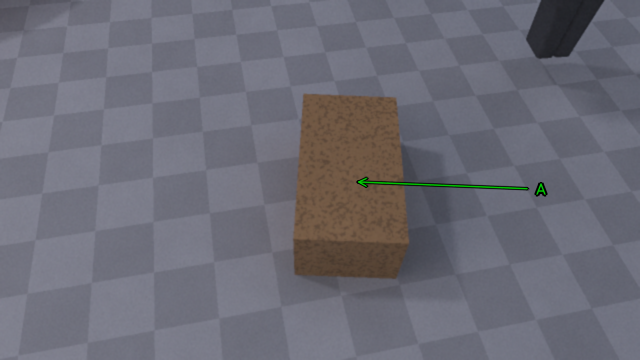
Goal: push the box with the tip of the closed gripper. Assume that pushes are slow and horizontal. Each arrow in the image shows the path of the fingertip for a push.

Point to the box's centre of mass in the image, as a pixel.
(347, 182)
